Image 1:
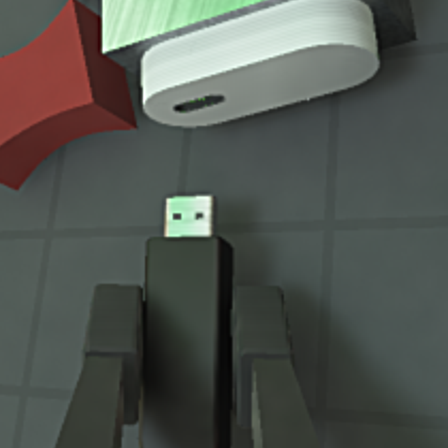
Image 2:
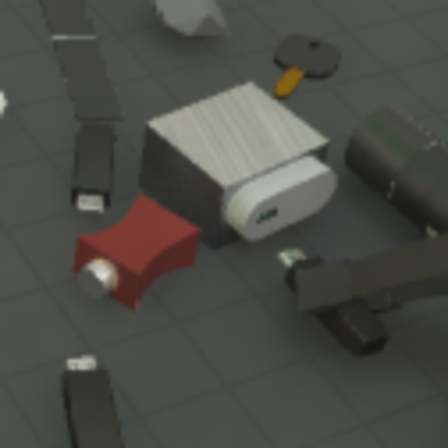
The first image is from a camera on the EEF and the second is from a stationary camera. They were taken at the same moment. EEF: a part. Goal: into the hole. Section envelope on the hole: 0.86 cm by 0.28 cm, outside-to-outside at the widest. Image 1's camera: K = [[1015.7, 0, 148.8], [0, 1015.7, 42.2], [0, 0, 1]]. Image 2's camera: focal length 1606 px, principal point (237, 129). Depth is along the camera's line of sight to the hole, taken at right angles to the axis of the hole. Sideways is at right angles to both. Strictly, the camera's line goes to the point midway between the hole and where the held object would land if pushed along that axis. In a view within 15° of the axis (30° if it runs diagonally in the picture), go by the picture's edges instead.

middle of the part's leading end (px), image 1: (191, 197)
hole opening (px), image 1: (198, 103)
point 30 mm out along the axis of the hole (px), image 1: (208, 286)
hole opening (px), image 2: (266, 215)
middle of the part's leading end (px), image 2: (288, 253)
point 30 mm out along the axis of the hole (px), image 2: (334, 271)
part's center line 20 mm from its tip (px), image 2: (327, 296)
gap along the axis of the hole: 14.5 mm
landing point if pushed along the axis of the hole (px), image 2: (256, 226)
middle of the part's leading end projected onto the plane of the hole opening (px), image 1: (187, 114)
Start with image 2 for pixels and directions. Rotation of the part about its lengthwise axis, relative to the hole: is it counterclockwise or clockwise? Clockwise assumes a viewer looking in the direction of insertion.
clockwise
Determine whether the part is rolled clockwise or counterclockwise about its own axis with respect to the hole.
clockwise
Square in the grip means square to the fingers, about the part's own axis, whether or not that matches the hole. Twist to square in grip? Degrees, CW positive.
+17.7°
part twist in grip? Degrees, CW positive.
-17.7°
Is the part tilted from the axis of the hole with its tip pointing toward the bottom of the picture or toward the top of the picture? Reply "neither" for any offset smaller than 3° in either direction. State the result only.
up
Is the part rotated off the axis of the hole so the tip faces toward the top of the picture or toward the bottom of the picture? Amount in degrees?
up, 6.5°
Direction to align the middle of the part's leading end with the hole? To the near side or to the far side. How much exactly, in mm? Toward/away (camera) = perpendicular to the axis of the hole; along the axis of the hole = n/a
far side, 0.6 mm
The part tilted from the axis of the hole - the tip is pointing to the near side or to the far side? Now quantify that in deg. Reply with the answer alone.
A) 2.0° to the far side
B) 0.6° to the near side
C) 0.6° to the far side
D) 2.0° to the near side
A
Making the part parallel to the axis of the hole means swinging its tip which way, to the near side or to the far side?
near side
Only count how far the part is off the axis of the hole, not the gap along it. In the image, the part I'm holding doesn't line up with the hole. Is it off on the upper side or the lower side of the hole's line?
lower
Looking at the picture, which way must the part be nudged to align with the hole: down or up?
Up
